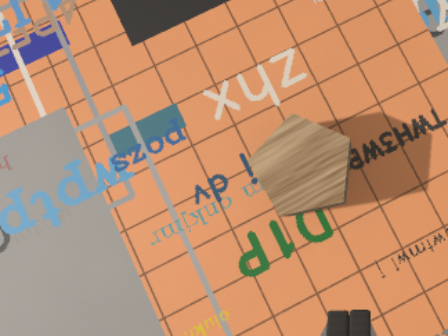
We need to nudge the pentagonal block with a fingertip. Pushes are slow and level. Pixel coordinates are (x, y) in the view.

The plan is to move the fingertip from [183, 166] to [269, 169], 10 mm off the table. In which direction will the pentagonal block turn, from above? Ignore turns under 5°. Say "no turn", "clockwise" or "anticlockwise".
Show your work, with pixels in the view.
In the view, it goes mostly right.
The center of mass is at [306, 168].
The push's line passes through the center of mass.
Pushing right, through the center of mass, slides it with almost no turn.
Answer: no turn
